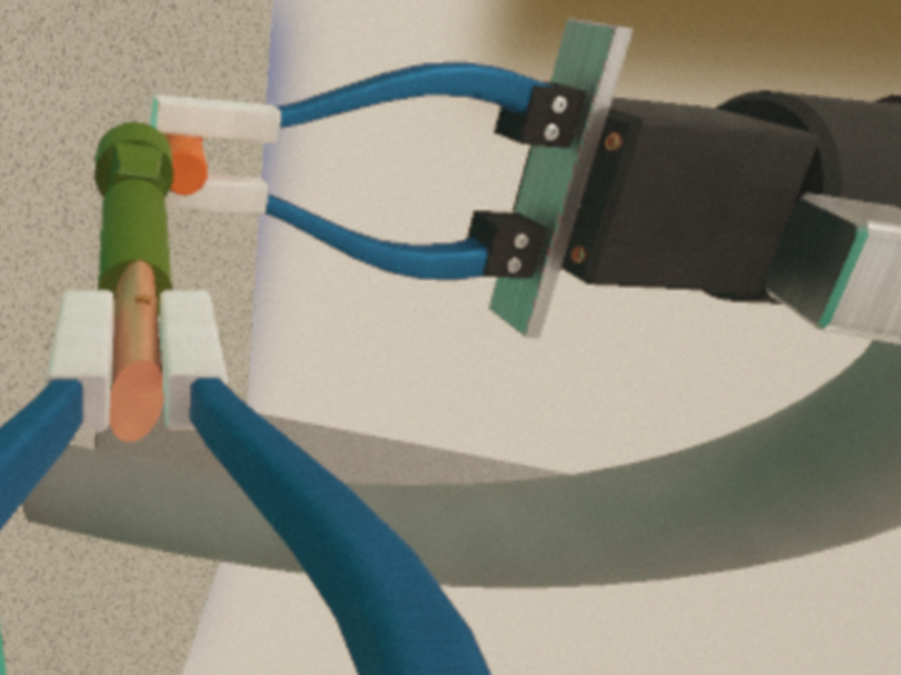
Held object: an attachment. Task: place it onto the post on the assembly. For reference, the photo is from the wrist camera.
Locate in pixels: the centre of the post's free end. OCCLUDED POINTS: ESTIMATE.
(184, 173)
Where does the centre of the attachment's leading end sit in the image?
(133, 157)
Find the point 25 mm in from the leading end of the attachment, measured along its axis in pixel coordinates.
(134, 203)
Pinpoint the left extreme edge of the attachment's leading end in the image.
(95, 157)
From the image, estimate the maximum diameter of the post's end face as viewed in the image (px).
40
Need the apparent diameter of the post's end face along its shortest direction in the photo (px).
39
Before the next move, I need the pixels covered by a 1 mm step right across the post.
3.9
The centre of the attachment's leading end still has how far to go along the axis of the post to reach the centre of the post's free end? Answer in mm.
Can't tell exactly when looking along the axis: probably 0 to 17 mm. A side view would help.
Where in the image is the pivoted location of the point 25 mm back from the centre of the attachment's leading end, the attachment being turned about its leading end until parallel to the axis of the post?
(131, 180)
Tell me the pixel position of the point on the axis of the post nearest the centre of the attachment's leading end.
(185, 175)
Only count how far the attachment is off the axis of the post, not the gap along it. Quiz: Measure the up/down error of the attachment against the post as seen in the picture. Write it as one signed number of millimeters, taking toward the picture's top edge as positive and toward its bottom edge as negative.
+4.8 mm
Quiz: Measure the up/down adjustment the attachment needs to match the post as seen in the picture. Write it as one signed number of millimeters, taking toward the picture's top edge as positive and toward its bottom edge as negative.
-4.8 mm
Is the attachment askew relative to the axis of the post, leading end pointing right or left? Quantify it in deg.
1° left
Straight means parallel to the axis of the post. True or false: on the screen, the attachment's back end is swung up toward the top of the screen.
False
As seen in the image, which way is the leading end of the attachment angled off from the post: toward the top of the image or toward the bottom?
top
